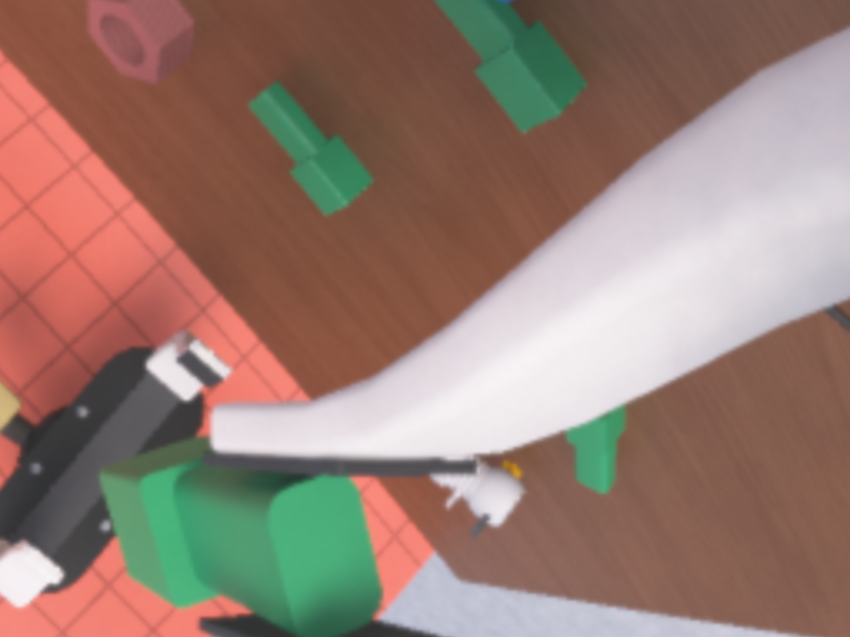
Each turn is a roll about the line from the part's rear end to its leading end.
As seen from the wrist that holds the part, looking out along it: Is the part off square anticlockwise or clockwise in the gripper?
anticlockwise

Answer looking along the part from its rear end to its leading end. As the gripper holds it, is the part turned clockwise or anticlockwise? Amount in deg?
anticlockwise, 18 deg

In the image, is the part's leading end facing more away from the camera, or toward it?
away

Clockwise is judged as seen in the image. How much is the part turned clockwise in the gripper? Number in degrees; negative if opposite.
-18
